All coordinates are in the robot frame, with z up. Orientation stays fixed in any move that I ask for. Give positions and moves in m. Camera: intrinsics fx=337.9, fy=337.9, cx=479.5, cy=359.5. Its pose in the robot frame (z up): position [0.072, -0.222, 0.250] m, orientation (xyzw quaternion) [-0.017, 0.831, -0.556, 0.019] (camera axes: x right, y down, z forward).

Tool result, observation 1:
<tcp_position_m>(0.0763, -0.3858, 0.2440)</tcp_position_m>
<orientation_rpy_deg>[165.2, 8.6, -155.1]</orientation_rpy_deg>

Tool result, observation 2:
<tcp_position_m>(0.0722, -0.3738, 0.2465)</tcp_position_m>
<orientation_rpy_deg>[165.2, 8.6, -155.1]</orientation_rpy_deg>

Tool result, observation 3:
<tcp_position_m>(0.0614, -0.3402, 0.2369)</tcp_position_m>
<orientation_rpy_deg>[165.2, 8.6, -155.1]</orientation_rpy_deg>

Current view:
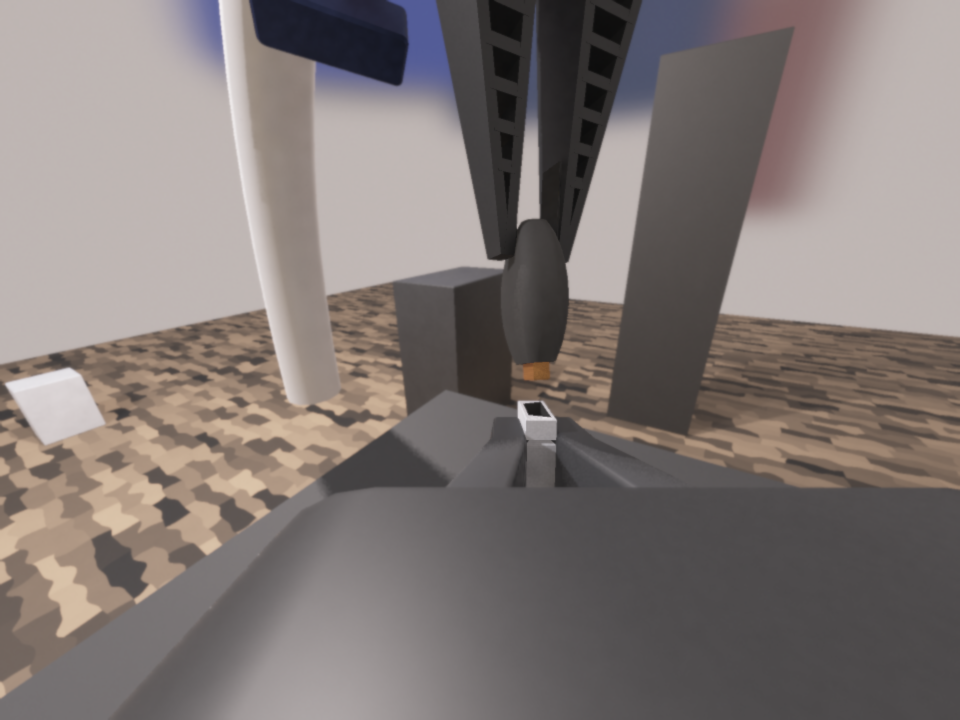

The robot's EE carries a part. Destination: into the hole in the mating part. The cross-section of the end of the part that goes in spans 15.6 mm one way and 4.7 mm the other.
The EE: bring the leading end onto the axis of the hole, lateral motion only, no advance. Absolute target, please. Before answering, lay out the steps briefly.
Now at (0.0614, -0.3402, 0.2369)
Move by (0.0001, 0.0030, 0.0008)
x: 0.0614 + 0.0001 = 0.0615
y: -0.3402 + 0.0030 = -0.3372
z: 0.2369 + 0.0008 = 0.2377
Final answer: (0.0615, -0.3372, 0.2377)
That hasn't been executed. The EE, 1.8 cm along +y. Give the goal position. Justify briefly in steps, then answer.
Now at (0.0614, -0.3402, 0.2369)
Move by (0.0000, 0.0180, 0.0000)
x: 0.0614 + 0.0000 = 0.0614
y: -0.3402 + 0.0180 = -0.3222
z: 0.2369 + 0.0000 = 0.2369
Final answer: (0.0614, -0.3222, 0.2369)
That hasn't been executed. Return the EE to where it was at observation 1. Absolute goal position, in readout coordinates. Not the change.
(0.0763, -0.3858, 0.2440)
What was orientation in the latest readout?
[165.2, 8.6, -155.1]
